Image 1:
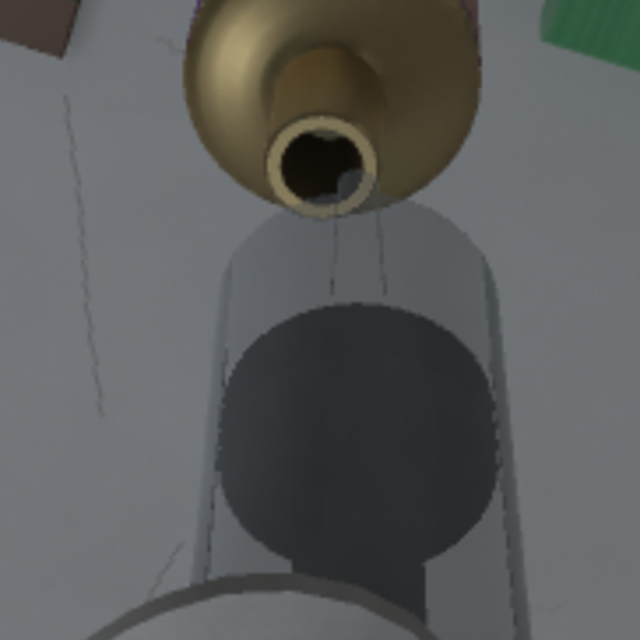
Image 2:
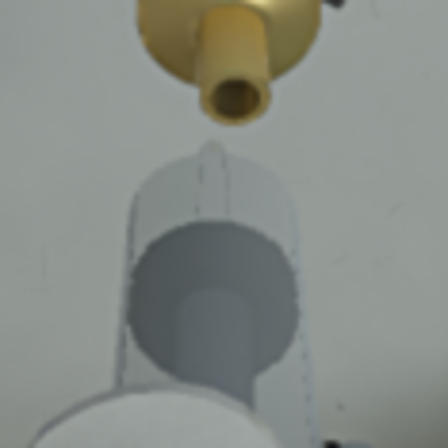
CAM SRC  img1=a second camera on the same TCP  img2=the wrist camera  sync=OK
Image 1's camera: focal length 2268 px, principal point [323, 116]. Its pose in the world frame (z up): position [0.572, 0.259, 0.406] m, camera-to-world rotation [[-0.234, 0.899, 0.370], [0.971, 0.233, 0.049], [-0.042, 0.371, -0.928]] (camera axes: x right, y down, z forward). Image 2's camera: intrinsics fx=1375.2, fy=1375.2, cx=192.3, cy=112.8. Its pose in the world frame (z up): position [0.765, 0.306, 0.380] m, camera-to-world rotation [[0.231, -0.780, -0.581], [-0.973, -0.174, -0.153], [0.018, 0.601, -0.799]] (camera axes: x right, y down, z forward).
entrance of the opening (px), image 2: [235, 99]
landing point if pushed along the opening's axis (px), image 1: [360, 146]
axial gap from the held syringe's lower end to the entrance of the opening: 9 mm
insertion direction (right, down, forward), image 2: [-0.02, -0.60, 0.80]
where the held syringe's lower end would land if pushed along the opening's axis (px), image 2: [211, 111]
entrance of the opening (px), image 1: [322, 167]
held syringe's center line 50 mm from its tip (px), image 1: [358, 574]
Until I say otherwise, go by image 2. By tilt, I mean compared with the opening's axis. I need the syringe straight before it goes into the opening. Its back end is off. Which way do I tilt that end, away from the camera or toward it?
Away from the camera.
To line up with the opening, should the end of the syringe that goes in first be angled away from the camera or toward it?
toward
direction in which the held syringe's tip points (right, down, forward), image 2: [0.01, -0.49, 0.87]
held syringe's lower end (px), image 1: [357, 186]
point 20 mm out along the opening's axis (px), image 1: [311, 263]
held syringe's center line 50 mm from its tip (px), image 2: [213, 384]
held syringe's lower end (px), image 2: [213, 150]
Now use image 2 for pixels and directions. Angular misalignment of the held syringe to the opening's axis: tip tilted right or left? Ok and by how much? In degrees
right, 1 deg
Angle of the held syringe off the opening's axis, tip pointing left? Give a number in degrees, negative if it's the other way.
-1
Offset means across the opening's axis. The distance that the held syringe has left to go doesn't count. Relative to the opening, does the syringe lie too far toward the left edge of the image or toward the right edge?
It lies too far toward the left edge.
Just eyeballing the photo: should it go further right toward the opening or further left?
It should go further right.
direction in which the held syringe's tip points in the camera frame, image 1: [0.01, -0.49, 0.87]
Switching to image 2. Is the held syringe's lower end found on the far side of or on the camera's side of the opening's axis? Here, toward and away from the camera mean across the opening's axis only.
far side
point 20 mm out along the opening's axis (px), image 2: [241, 187]
